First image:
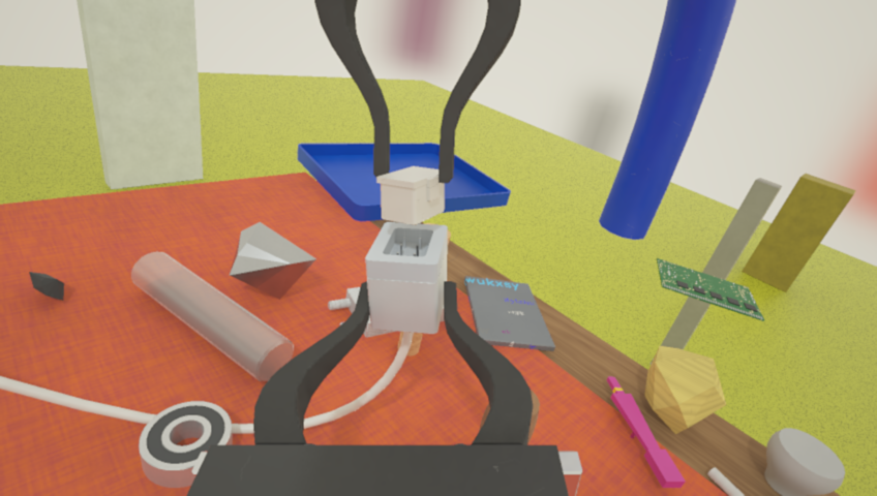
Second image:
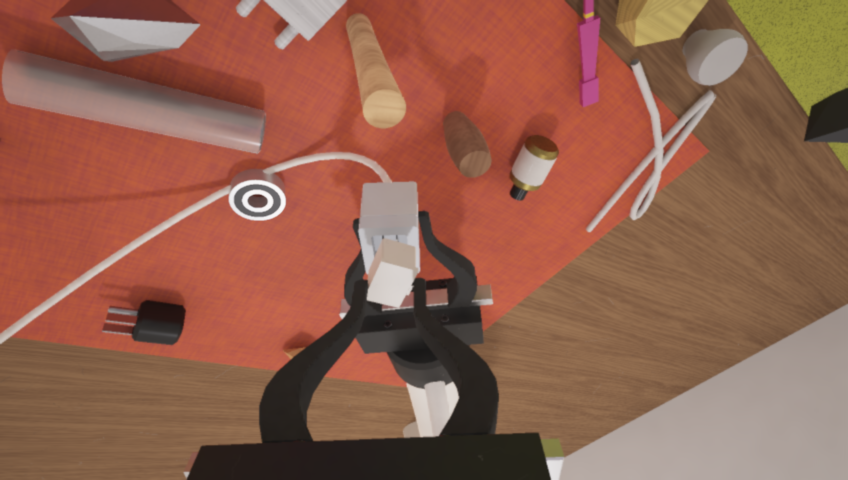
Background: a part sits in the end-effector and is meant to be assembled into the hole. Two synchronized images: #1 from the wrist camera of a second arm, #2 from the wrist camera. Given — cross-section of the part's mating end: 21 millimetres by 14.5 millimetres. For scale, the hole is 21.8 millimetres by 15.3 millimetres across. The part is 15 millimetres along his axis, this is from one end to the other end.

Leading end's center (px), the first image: [413, 214]
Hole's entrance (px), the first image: [409, 241]
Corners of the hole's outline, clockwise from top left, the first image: [394, 227], [434, 230], [425, 257], [381, 254]
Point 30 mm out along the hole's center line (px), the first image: [406, 161]
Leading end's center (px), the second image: [391, 259]
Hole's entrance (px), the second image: [390, 252]
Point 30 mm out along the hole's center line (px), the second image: [389, 309]
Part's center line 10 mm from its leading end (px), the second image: [390, 276]
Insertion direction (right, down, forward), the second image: [-0.03, -0.74, 0.67]
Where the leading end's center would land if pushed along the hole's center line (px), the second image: [392, 244]
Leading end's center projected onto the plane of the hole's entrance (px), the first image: [414, 235]

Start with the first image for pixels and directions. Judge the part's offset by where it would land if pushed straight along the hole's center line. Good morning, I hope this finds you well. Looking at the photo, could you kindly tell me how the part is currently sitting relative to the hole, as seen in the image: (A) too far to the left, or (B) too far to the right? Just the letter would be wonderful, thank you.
B

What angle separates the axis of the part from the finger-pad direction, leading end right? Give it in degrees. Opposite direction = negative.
0

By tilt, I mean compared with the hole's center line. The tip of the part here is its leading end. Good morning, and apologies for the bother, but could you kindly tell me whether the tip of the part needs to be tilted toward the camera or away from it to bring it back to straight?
Away

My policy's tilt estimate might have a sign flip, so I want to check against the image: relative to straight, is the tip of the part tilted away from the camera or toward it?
The tip is tilted toward the camera.

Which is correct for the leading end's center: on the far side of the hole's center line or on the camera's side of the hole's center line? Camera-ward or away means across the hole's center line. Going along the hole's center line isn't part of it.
Far side

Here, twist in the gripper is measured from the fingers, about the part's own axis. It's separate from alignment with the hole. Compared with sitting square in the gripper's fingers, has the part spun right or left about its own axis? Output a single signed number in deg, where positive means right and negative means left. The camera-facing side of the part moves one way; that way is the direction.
-23

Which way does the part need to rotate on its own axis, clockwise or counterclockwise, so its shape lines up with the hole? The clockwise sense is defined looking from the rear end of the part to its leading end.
Counterclockwise

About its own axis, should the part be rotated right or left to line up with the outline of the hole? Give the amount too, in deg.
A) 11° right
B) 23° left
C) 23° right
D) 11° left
C

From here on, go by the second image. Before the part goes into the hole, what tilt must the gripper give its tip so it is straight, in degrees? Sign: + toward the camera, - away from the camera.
+7°

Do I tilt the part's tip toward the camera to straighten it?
Yes.
